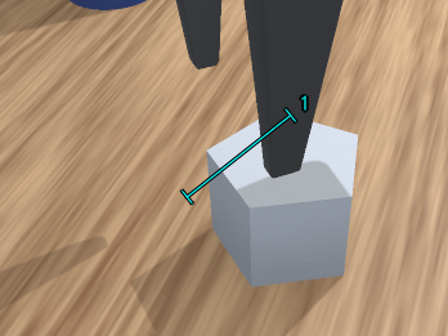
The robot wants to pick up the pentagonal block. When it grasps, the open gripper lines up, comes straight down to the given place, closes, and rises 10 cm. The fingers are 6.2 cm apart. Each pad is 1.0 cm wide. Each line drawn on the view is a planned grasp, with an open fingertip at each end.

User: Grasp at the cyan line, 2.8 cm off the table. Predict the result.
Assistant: It's held firmly, and lifts cleanly.
